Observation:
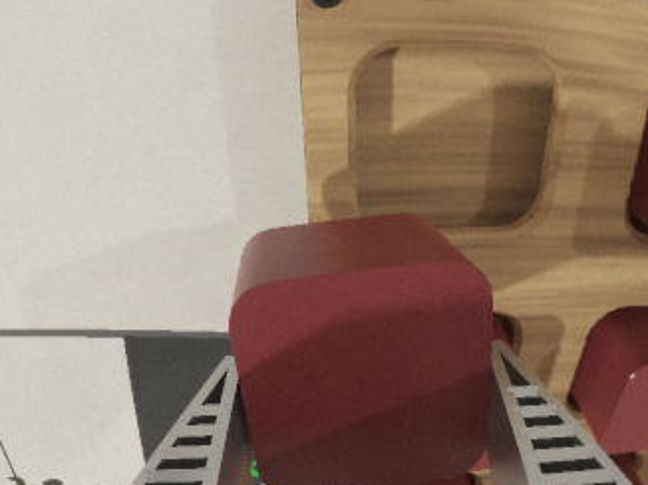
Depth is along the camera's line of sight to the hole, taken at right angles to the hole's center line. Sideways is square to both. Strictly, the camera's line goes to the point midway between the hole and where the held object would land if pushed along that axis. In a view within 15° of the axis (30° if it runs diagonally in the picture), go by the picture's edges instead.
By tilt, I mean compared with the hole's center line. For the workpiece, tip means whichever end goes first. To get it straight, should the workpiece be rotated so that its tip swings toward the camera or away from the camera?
Toward the camera
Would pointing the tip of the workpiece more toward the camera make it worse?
No
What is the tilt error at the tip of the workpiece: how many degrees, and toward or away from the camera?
14° away from the camera
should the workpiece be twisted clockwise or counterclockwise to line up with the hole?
clockwise
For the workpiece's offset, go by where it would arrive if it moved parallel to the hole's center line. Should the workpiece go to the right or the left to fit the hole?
It should go to the right.
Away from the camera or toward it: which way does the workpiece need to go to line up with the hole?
toward
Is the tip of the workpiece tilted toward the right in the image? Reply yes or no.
no
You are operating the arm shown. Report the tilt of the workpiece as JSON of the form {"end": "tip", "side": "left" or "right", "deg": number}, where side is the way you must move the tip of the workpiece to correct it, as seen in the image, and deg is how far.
{"end": "tip", "side": "right", "deg": 6}
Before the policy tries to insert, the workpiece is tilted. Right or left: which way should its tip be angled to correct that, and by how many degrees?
Right, 6 degrees
